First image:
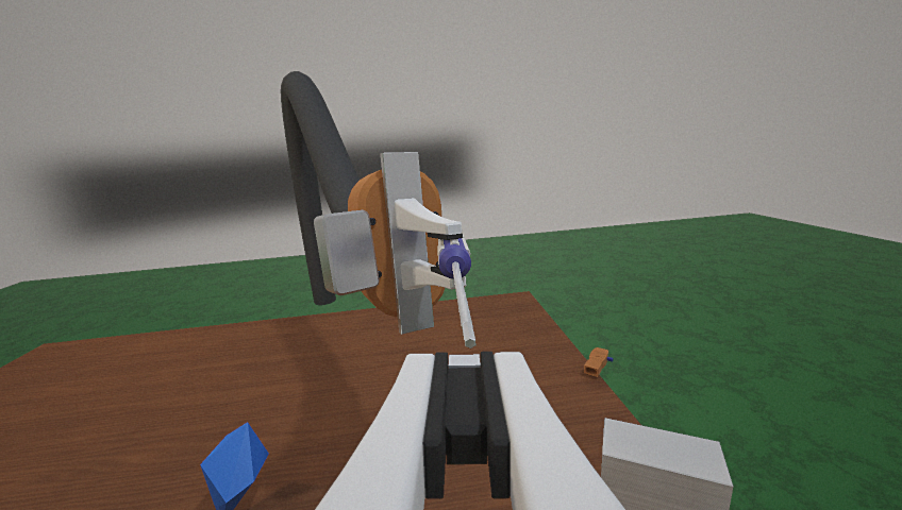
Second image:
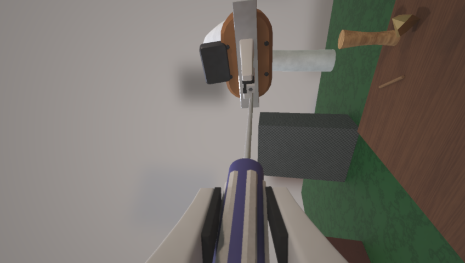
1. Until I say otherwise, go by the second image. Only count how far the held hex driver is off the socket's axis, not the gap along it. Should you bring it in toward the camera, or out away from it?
In toward the camera

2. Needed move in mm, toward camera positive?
1.6 mm

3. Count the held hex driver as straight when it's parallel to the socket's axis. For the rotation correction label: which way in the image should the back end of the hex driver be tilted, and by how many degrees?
Right, 2°

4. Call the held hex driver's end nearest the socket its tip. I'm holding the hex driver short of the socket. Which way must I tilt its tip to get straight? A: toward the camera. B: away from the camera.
A

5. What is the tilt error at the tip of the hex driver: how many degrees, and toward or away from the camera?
3° away from the camera
